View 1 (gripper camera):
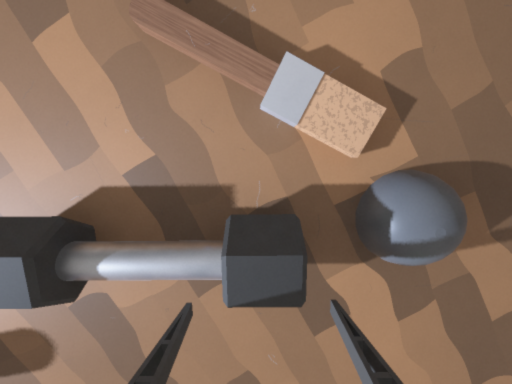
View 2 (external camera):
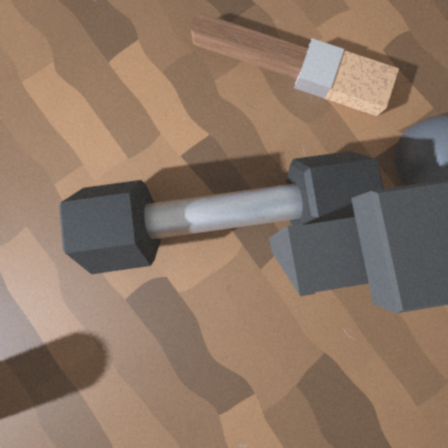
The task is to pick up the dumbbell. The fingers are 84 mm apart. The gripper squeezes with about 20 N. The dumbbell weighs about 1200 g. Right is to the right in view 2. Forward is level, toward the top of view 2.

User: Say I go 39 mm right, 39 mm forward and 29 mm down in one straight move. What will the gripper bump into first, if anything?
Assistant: The dumbbell
